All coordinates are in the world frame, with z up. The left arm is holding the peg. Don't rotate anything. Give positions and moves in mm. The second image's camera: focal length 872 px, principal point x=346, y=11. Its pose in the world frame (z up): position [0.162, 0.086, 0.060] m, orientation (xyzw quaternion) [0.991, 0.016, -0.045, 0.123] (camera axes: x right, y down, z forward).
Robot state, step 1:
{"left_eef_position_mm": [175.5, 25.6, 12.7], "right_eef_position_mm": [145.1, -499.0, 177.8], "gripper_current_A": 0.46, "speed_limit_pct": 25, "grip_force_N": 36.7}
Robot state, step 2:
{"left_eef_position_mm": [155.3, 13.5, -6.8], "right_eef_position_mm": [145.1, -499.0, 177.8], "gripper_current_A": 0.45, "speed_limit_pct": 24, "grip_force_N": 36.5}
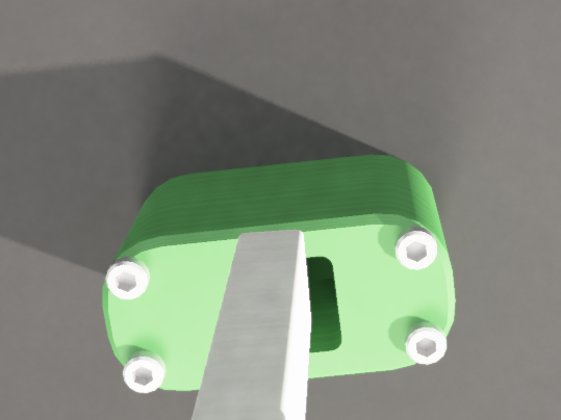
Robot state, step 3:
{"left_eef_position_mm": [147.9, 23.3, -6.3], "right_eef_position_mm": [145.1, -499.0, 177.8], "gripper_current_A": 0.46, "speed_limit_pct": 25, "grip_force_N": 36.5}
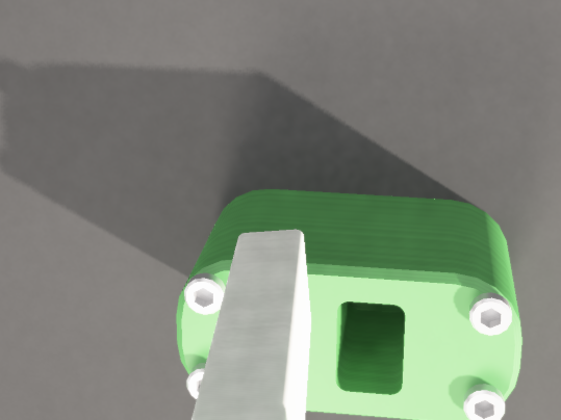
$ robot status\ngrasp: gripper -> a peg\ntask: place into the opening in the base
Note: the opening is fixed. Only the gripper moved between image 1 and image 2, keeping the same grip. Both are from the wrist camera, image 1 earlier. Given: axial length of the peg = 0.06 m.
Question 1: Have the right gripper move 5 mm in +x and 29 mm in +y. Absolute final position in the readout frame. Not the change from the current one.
[150.1, -470.0, 177.8]
